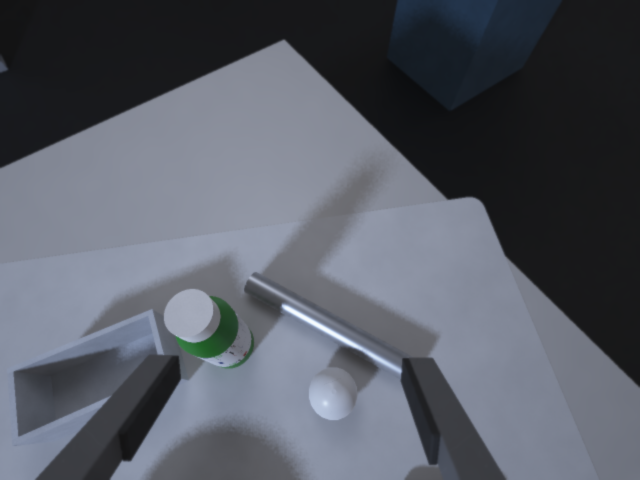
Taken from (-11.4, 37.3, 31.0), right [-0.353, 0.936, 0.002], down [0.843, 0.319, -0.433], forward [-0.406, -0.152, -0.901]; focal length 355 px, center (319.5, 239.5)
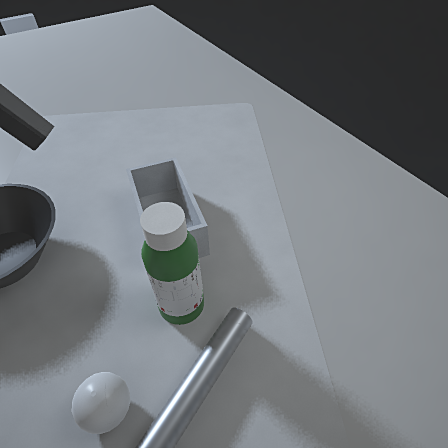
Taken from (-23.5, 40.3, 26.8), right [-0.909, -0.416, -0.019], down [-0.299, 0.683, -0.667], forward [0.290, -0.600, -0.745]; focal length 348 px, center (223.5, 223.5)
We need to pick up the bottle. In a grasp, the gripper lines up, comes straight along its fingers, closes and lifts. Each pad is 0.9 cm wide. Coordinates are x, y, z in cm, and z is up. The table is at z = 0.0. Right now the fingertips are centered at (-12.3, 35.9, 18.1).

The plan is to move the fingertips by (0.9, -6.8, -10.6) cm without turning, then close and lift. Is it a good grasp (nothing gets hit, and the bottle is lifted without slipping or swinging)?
No

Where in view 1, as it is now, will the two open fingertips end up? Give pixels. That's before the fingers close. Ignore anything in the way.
(137, 360) and (257, 361)

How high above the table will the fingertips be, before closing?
7.5 cm

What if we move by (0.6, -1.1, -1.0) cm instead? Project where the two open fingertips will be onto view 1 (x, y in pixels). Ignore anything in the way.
(157, 374) and (363, 376)

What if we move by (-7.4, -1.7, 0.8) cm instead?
(229, 173) and (412, 175)

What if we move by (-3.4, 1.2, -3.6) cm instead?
(266, 313) and (428, 315)
